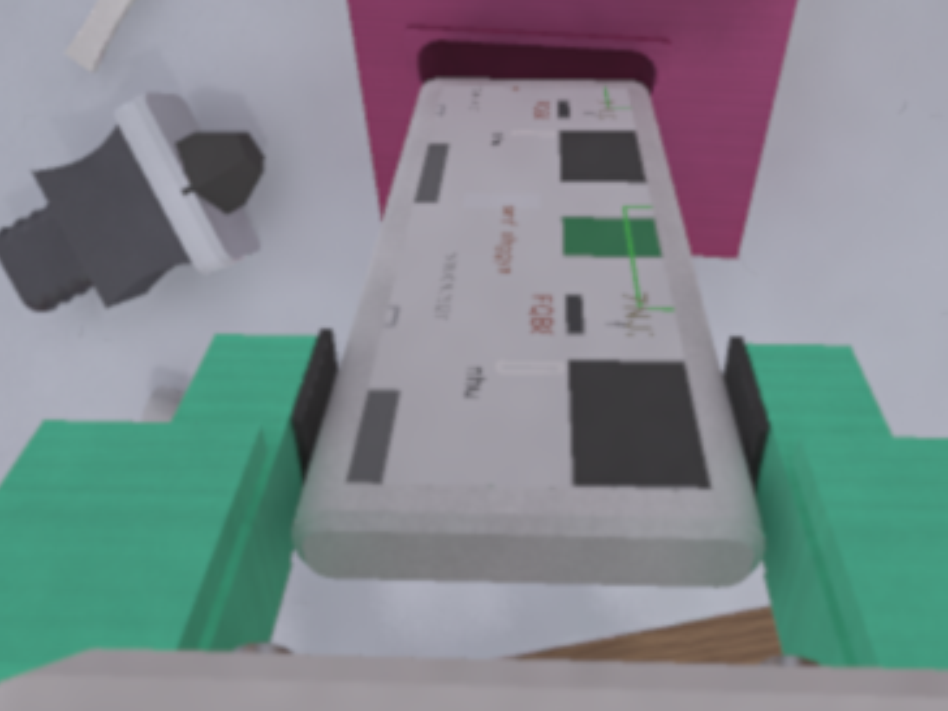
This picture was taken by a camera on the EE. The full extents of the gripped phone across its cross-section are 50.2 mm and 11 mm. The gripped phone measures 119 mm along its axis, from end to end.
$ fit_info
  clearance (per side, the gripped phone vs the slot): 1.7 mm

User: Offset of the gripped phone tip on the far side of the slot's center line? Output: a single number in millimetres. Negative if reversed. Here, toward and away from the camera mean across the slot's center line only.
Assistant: 2
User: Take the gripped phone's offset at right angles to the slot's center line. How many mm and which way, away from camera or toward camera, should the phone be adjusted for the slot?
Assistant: 2 mm toward the camera.
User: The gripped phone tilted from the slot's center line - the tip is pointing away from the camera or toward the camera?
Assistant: away
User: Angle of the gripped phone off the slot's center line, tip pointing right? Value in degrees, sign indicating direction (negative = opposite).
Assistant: -4
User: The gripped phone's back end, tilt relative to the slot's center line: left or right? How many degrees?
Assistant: right, 4°
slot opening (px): [535, 74]
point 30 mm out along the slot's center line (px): [518, 154]
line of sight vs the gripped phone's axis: 24°
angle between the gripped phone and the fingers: 0°
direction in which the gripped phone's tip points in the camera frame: [0.02, -0.55, 0.83]
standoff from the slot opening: 7 mm
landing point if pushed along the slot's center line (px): [537, 84]
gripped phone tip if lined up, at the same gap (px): [531, 91]
